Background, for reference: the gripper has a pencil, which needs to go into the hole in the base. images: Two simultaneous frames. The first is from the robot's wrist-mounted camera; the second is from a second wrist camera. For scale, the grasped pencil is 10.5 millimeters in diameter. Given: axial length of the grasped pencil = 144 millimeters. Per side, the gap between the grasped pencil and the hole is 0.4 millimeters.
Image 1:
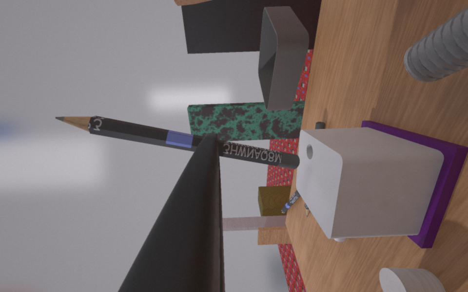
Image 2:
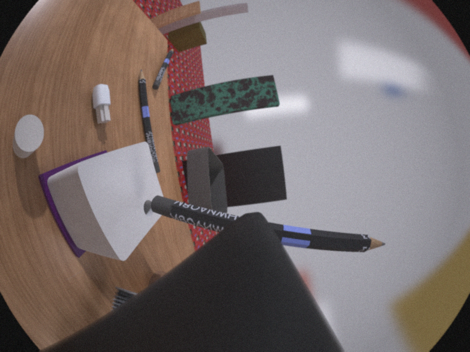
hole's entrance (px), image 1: [309, 151]
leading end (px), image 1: [296, 162]
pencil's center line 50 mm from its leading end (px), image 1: [227, 149]
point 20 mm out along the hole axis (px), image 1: [281, 152]
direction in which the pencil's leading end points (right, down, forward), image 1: [0.96, 0.18, 0.23]
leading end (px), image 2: [155, 203]
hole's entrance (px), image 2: [148, 208]
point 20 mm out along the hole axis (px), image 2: [173, 206]
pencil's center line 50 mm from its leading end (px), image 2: [236, 226]
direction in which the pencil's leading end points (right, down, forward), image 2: [-0.97, -0.18, 0.17]
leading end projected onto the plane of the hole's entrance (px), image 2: [141, 204]
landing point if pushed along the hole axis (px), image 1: [311, 161]
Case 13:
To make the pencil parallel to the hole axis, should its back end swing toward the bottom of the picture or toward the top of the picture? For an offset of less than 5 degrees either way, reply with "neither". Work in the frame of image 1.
down
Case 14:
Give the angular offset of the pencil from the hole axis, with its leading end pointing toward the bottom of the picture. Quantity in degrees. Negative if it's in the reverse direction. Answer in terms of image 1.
12
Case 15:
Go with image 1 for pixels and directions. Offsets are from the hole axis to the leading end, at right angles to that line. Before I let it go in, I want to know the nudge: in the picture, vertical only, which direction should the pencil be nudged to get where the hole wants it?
Up
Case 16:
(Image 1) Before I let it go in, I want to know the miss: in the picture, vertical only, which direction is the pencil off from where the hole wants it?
Down
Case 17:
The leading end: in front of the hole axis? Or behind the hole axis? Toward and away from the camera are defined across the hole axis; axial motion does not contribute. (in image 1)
in front
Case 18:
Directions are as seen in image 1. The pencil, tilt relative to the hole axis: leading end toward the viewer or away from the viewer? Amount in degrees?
away, 14 degrees
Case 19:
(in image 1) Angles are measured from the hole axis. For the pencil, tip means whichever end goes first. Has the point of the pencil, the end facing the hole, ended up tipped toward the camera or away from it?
Away from it
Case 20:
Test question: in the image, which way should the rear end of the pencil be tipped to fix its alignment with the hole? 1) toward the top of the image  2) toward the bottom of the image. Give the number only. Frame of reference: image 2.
1
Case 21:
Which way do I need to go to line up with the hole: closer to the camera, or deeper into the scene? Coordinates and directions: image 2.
Deeper into the scene.
